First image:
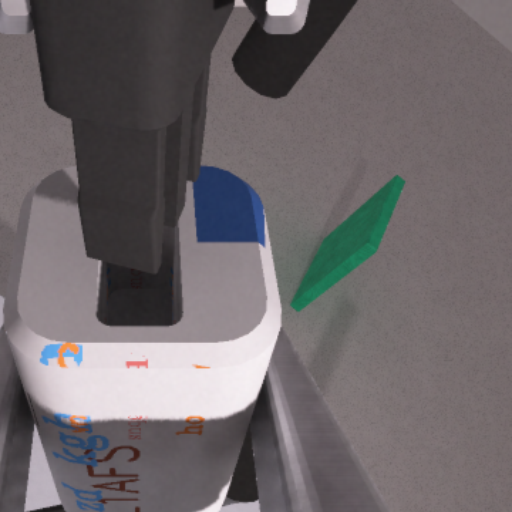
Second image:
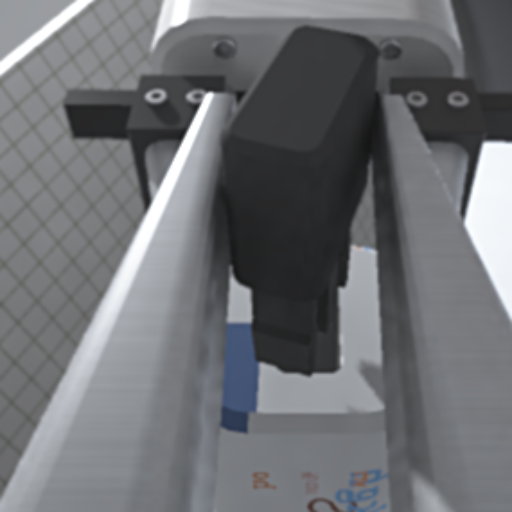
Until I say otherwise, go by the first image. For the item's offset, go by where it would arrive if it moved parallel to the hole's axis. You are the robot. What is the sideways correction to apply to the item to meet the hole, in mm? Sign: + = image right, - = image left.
-0.7 mm

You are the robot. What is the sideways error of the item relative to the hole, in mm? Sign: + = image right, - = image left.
+0.7 mm

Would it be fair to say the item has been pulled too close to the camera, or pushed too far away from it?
pushed

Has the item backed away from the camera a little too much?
Yes

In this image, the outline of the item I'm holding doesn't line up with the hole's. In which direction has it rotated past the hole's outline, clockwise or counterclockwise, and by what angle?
Clockwise, 19°.

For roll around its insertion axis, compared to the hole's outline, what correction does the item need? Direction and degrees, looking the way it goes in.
Counterclockwise 19°

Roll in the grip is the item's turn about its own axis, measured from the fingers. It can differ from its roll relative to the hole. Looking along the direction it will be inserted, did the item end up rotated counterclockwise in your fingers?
No

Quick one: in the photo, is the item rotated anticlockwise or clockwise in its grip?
It's rotated clockwise in its grip.

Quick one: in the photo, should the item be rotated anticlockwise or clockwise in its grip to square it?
It should be rotated anticlockwise in its grip.
